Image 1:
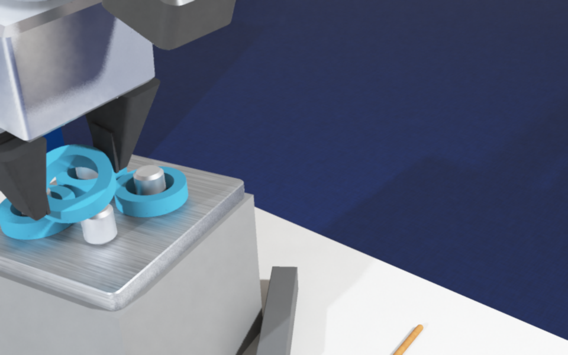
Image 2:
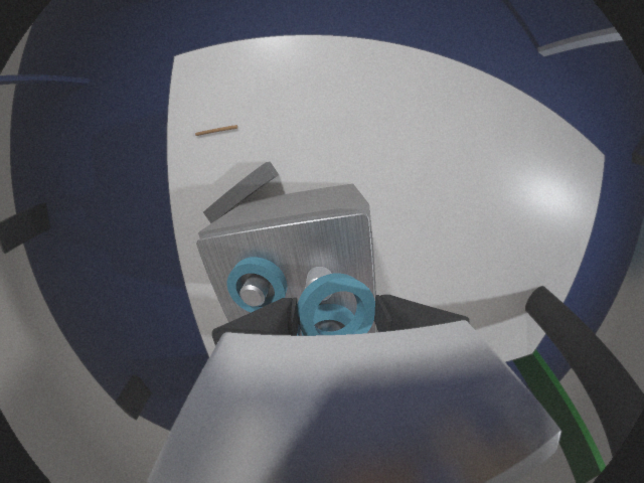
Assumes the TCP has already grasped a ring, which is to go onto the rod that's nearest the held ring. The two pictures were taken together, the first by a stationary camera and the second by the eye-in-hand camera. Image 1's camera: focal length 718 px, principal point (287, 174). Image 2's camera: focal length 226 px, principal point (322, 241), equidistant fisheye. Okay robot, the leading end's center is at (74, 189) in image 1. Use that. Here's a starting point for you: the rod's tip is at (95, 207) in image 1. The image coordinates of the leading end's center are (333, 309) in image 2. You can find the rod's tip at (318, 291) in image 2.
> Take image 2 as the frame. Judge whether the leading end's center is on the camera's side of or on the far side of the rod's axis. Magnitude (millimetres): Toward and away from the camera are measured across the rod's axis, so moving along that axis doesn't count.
1.1 mm to the far side
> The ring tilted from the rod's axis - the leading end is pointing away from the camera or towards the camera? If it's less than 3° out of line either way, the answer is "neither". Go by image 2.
Away
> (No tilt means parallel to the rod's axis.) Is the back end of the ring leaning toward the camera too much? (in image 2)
Yes
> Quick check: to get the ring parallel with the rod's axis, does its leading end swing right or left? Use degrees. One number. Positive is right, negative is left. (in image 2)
18
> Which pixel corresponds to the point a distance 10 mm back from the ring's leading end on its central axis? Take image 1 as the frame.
(70, 178)
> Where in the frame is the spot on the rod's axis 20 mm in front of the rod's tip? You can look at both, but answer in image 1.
(89, 177)
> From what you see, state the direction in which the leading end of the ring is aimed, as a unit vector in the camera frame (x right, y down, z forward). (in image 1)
[0.02, 0.61, 0.79]
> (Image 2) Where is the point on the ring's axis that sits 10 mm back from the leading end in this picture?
(339, 315)
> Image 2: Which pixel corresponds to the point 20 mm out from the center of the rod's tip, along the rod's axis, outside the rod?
(317, 310)
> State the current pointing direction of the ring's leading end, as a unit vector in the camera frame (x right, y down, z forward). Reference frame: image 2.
[-0.28, -0.10, 0.96]
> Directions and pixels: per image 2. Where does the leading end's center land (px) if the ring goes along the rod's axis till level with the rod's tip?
(333, 293)
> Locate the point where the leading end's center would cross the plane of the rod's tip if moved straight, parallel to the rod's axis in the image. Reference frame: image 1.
(80, 214)
